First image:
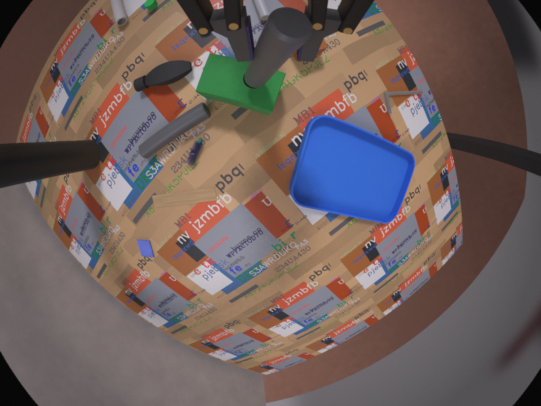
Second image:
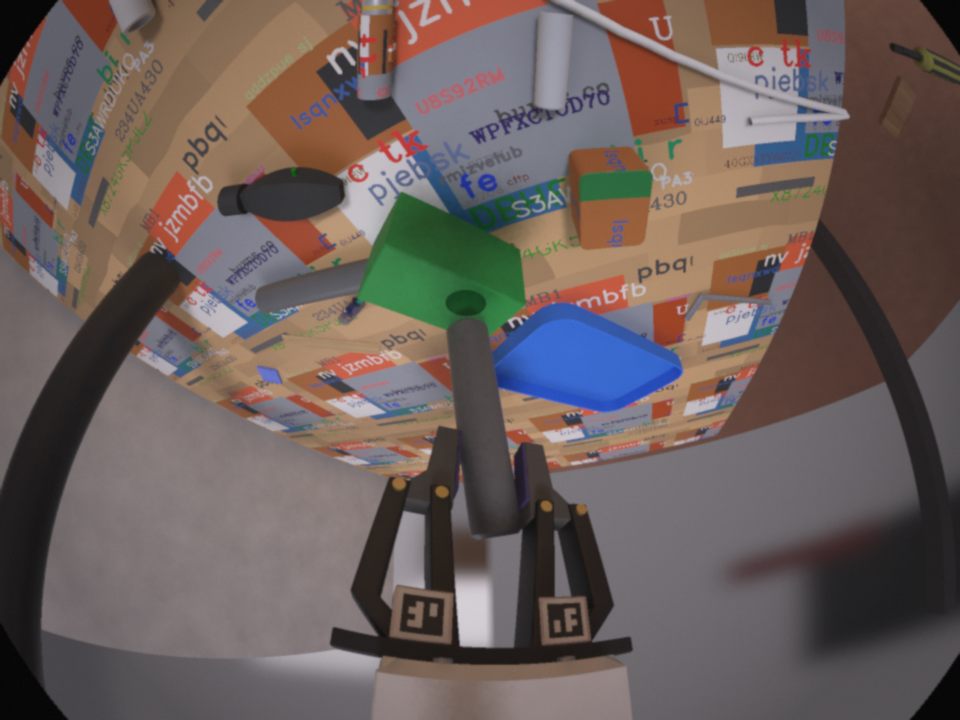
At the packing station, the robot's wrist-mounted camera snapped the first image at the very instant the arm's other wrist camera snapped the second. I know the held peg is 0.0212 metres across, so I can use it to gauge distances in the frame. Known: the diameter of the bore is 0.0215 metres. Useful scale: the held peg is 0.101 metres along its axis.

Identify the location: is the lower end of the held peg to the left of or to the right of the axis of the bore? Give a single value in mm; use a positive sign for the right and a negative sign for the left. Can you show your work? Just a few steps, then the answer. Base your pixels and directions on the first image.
Tip at (255, 77), bore at (254, 78)
Gap along the axis ≈ 13.6 mm
Pushed straight in, it lands at (255, 81)
Its miss has a component of 1.6 px to the right
Scale that way ≈ 1.03 px/mm
Offset = 1.6 / 1.03 = 1.6 mm
Answer: +1.6

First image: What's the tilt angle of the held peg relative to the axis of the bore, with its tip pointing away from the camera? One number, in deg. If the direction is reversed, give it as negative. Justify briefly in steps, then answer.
Tip at (255, 77)
50 mm back along its center line: (267, 58)
If it were straight, that would be at (257, 58)
The difference has a component of 0.7 px further from the camera
At about 1.29 px/mm, that's 0.7 / 1.29 = 0.5 mm
Its tail end leans asin(0.5 / 50) = 1° that way, so its tip points nearer to the camera
Answer: -1

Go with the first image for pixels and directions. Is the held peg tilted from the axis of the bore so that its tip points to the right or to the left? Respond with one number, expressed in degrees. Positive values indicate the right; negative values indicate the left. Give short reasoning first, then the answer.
Tip at (255, 77)
50 mm back along its center line: (267, 58)
If it were straight, that would be at (257, 58)
The difference has a component of 10.2 px to the right
At about 1.51 px/mm, that's 10.2 / 1.51 = 6.8 mm
Its tail end leans asin(6.8 / 50) = 8° that way, so its tip points to the left
Answer: -8

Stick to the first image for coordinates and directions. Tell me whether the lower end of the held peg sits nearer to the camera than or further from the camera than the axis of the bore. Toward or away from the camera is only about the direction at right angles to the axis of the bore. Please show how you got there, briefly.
The first image: tip at (255, 77), bore at (254, 78)
The second image: tip at (466, 328), bore at (465, 303)
Let g be the gap along the axis, d the offset away from the first image's camera, and s the offset to the right in the first image
s ≈ 1.5 mm
In the first image it looks 0.8 mm out along the axis: 0.27 g + 0.96 d - 0.01 s = 0.8
In the second image it looks 12.4 mm out along the axis: 0.76 g - 0.63 d + 0.15 s = 12.4
Solving: g = 13.6 mm, d = -3.0 mm
Answer: nearer
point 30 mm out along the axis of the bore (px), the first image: (254, 69)
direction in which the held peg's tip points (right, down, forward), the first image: [-0.25, -0.33, 0.91]
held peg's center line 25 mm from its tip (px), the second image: (472, 371)
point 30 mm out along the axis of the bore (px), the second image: (464, 351)
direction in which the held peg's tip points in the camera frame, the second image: [-0.15, -0.86, 0.50]
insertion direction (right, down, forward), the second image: [-0.01, -0.85, 0.53]
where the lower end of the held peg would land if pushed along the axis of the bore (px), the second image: (467, 307)
